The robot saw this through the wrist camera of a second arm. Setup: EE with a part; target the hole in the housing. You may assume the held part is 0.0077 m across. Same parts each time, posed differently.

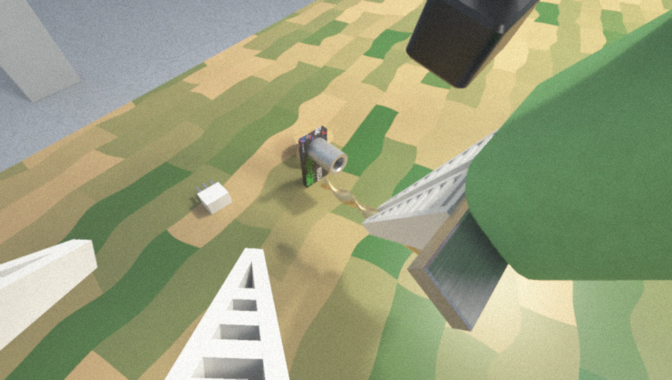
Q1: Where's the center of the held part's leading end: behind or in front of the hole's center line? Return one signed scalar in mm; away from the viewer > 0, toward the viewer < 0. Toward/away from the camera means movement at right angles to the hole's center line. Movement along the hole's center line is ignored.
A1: -20.5
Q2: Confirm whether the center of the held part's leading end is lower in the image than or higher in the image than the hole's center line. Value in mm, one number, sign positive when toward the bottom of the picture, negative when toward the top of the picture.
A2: 14.2
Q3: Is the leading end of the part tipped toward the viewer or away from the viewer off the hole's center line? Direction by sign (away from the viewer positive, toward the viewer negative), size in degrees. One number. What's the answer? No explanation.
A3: -2.4
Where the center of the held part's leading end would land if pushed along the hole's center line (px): (311, 172)

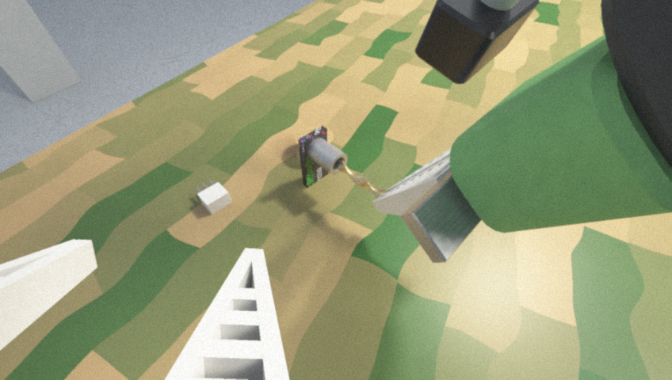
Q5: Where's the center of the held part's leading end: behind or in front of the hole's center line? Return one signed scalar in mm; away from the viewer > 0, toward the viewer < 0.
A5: 0.0
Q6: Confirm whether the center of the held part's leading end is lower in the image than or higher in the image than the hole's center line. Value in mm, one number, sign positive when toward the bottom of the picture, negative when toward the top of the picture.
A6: 0.0
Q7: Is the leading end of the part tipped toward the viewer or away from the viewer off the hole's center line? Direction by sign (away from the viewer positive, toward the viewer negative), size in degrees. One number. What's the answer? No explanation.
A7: 0.0
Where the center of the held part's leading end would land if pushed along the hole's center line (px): (339, 164)

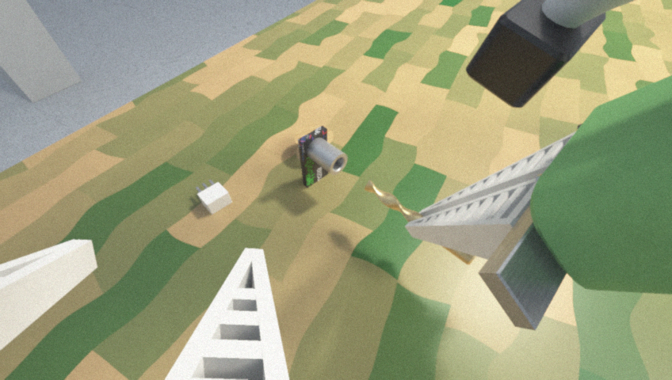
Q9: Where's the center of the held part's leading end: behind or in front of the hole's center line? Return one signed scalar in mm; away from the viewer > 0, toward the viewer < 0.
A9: -0.3
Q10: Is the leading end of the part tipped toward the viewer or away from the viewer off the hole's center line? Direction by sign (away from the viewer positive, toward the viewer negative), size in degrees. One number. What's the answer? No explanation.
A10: -0.1
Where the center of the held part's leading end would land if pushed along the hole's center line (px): (338, 164)

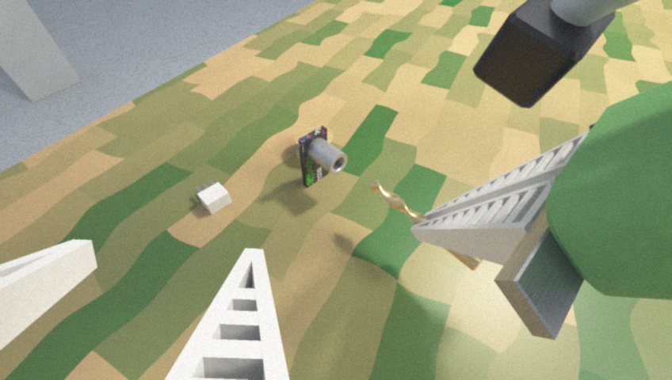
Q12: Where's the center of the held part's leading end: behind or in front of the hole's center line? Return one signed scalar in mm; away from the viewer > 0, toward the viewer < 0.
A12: -0.8
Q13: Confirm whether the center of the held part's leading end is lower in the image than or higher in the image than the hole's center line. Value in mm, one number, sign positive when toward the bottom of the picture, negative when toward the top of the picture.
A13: -2.2
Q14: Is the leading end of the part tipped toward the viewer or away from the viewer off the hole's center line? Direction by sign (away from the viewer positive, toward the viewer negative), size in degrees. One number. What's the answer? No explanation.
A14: 0.6
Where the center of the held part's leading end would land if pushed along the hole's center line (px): (340, 161)

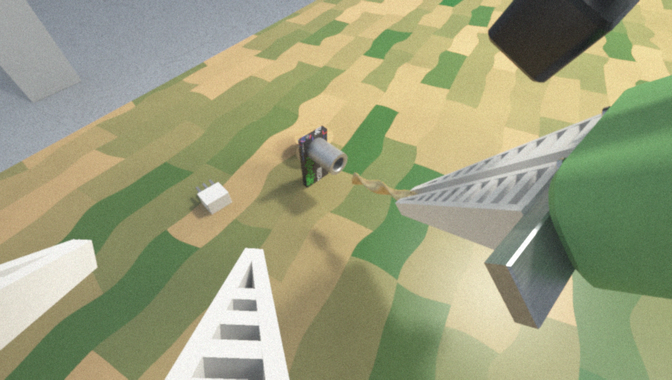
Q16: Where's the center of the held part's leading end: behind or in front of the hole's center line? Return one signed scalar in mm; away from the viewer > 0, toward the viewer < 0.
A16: -6.6
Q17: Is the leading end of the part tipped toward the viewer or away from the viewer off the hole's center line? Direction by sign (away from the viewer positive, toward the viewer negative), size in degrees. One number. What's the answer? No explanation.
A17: 11.2
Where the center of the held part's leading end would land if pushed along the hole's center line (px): (333, 163)
